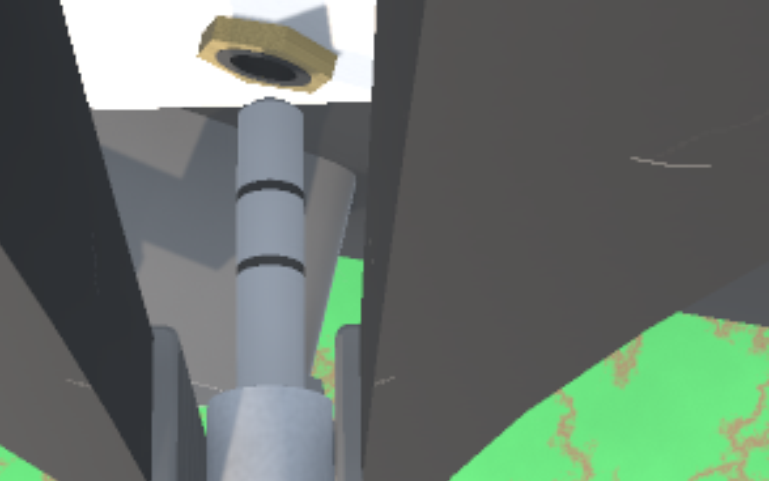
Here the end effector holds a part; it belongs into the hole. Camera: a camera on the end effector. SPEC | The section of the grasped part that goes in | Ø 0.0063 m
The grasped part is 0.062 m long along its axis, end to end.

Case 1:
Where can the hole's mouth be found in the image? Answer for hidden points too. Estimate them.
[263, 67]
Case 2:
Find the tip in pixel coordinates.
[270, 108]
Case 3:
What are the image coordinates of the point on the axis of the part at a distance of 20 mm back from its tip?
[270, 303]
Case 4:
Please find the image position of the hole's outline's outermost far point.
[261, 77]
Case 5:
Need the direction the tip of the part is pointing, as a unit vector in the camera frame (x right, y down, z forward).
[-0.01, -0.97, 0.22]
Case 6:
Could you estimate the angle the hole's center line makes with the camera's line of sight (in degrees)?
74
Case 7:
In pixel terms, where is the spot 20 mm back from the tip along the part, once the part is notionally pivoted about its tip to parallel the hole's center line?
[223, 311]
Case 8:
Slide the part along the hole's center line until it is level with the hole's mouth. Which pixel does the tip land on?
[280, 66]
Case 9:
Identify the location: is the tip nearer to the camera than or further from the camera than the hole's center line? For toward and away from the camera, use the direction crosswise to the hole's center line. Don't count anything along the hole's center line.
nearer
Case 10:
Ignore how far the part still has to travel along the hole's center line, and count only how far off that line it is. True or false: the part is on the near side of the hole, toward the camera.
True
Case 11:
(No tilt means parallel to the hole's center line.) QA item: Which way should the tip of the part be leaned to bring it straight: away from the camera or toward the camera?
The tip should be leaned 15° toward the camera.
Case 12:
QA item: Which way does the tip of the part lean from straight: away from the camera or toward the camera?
The tip leans 15° away from the camera.
